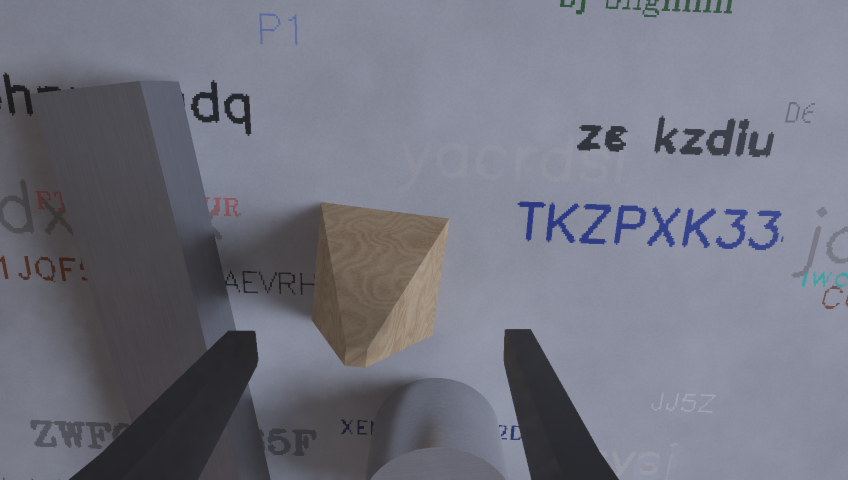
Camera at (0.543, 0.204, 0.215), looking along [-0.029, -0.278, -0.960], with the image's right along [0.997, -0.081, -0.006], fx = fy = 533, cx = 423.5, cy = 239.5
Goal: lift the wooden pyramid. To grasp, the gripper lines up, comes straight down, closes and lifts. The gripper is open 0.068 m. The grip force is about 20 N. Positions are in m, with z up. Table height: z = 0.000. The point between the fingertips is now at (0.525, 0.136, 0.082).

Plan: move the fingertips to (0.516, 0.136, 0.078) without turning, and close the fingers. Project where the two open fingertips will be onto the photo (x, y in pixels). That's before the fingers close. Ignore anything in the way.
(230, 340) and (469, 339)

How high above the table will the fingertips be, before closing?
0.078 m

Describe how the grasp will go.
The fingers miss it, and close on air.

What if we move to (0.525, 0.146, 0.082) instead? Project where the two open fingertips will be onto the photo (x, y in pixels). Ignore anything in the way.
(250, 312) and (502, 311)

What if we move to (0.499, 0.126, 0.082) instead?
(172, 383) and (413, 382)

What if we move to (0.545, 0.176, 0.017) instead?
(346, 163) and (529, 161)

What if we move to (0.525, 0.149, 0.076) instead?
(256, 294) and (499, 293)
